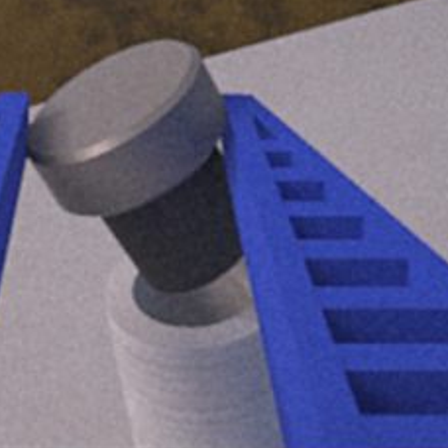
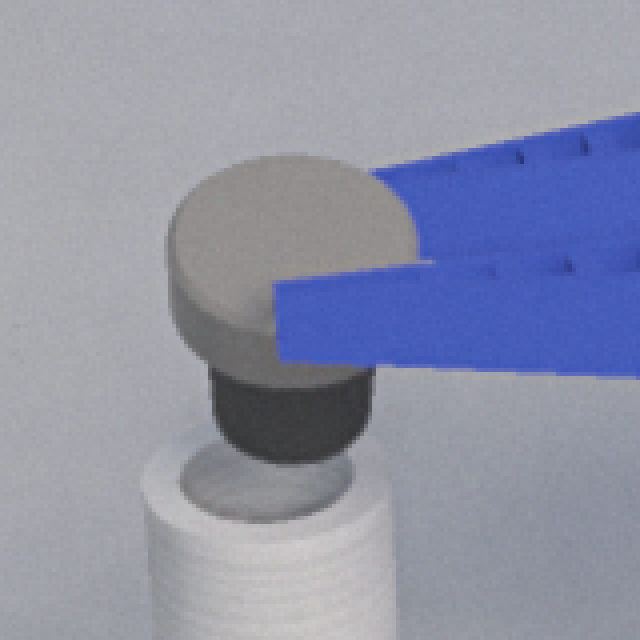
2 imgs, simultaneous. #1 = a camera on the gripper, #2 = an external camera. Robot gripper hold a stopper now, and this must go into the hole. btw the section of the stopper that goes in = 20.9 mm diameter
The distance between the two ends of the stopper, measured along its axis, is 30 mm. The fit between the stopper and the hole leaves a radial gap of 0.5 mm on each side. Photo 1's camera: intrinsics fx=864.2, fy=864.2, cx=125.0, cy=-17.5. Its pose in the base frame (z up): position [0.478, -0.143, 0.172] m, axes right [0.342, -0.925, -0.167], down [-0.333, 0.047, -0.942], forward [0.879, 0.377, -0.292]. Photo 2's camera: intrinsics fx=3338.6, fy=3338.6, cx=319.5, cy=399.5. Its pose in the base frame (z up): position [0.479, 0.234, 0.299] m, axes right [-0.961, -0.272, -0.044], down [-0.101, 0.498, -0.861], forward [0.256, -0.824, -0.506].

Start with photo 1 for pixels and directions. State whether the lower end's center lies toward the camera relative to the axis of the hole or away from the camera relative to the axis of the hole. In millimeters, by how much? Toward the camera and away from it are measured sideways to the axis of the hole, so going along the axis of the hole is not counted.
toward, 4 mm
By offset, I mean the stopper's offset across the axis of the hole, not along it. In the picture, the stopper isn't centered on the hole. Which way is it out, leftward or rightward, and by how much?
Rightward, 1 mm
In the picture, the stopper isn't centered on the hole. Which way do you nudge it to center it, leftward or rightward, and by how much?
Leftward, 1 mm
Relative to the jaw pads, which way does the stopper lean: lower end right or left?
right
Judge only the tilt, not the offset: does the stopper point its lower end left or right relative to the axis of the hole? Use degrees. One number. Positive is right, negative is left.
19
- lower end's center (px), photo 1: x=198, y=245
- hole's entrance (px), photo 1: x=197, y=281
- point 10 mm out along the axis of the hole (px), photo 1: x=188, y=229
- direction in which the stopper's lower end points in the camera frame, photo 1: [0.47, 0.84, 0.28]
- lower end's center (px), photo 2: x=291, y=405
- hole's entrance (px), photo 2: x=266, y=475
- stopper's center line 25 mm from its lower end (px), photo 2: x=292, y=264
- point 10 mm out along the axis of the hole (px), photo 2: x=262, y=406
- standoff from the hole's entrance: 9 mm
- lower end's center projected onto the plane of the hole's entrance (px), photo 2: x=295, y=468
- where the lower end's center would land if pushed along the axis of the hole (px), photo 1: x=206, y=294
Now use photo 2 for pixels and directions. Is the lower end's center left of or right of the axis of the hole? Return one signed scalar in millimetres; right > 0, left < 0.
4
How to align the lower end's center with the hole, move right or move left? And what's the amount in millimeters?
left, 4 mm
